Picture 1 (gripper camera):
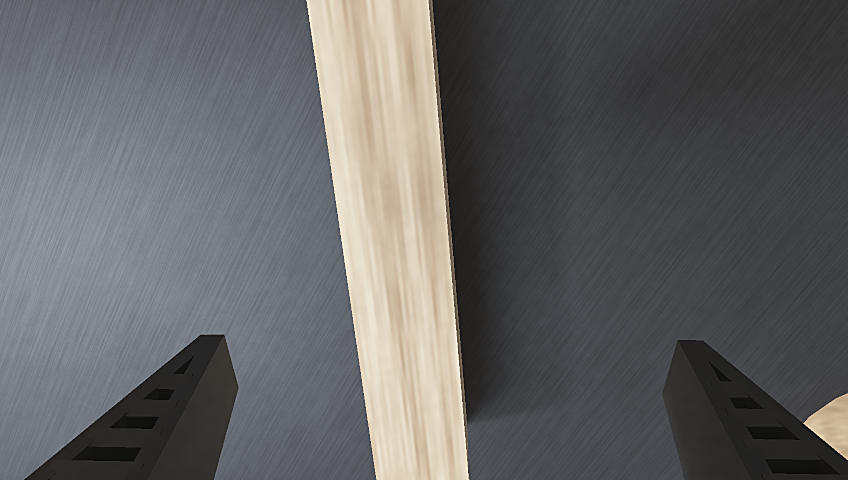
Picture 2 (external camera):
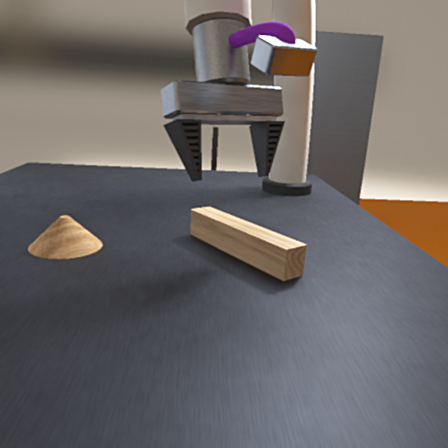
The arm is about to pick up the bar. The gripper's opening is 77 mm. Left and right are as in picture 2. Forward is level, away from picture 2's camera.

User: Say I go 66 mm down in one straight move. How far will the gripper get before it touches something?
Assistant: All the way
